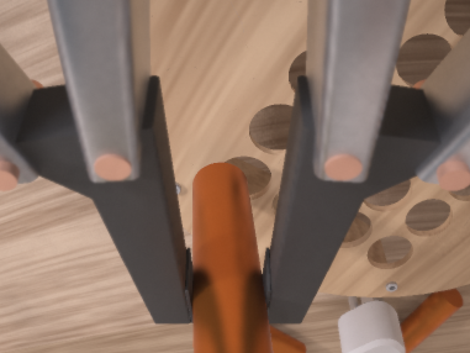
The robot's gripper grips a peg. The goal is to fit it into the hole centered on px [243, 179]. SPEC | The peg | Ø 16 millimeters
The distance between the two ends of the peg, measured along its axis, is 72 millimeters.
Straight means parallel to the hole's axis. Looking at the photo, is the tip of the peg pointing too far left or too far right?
It's pointing too far left.
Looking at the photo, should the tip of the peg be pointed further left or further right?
It should be pointed further right.
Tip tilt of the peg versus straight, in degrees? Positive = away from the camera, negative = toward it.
+3°
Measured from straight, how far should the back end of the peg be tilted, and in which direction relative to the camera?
3°, away from the camera
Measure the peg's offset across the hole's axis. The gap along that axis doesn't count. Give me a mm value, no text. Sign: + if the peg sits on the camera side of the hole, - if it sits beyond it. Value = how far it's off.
4
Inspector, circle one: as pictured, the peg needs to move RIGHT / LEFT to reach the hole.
Right
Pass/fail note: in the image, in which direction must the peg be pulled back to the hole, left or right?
Right
